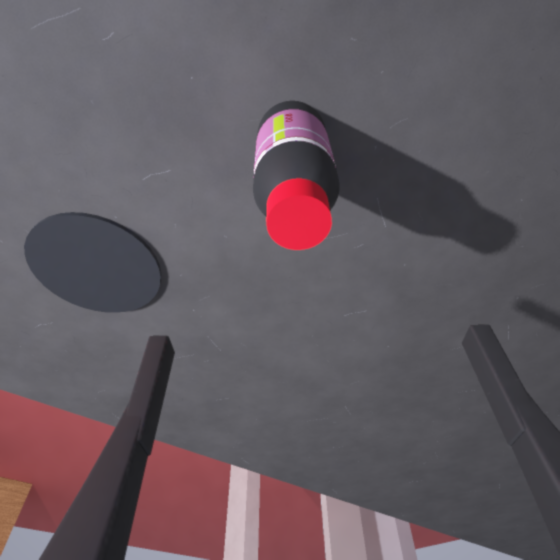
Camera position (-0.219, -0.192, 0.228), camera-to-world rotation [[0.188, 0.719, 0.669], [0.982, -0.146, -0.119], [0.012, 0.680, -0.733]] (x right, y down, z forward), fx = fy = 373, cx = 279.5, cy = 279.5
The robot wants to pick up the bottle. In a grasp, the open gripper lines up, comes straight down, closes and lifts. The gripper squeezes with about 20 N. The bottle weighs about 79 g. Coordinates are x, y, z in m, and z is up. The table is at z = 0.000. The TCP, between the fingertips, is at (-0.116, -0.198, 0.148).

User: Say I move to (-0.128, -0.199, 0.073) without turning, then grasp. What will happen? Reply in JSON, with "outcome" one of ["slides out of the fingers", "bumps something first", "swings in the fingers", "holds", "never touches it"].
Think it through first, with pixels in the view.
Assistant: Open fingertips: (191, 199) and (404, 190)
Their height above the table: 0.073 m
Way in: clear.
The fingers overlap it by 0.022 m from their tips.
Width at the pads: 0.033 m
Once gripped, the pads press on it about 30° from head-on.
Weight: about 79 g
Center of mass: (294, 167), 0.001 m horizontally from the middle of where it's gripped
The pads can hold that.
Answer: {"outcome": "holds"}

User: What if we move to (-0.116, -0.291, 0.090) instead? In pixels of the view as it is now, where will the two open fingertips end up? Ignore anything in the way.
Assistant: (16, 271) and (220, 264)

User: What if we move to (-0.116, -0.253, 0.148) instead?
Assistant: (28, 363) and (304, 354)

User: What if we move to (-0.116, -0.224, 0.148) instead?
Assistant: (101, 353) and (386, 343)

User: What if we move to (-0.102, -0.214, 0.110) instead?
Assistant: (166, 298) and (390, 290)

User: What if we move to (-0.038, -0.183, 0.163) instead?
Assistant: (263, 471) and (487, 464)

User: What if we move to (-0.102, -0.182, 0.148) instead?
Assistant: (227, 361) and (504, 352)

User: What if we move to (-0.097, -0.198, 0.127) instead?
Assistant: (199, 330) and (439, 322)
